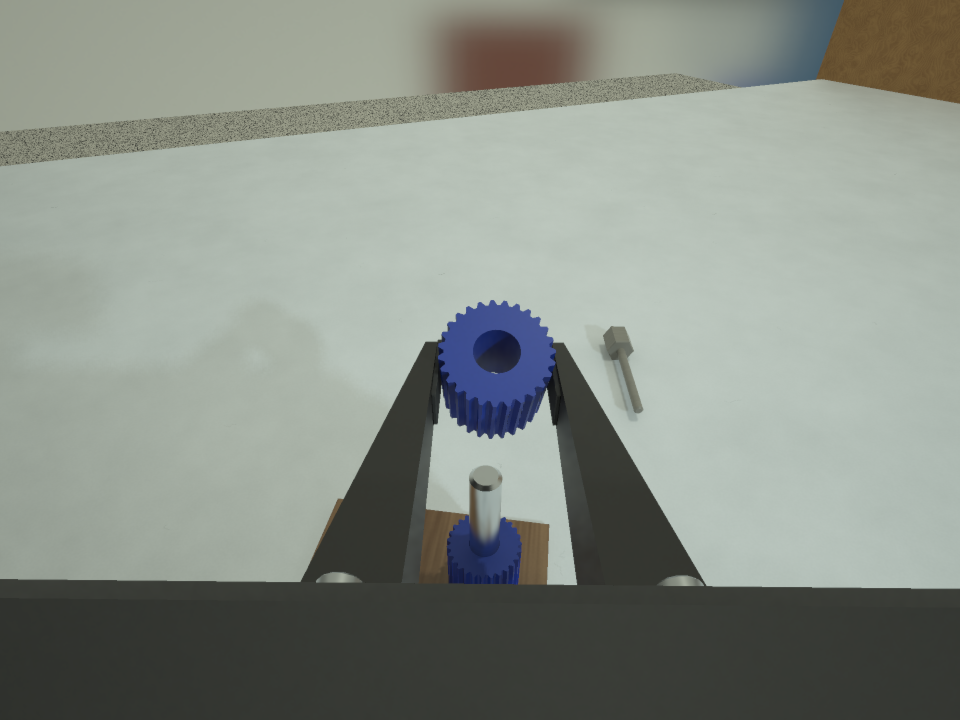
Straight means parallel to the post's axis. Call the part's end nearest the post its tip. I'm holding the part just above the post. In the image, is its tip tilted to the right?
No
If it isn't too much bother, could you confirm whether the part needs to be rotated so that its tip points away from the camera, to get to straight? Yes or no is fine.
No
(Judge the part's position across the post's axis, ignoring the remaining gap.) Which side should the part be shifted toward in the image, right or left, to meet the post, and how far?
Left, 1.2 mm
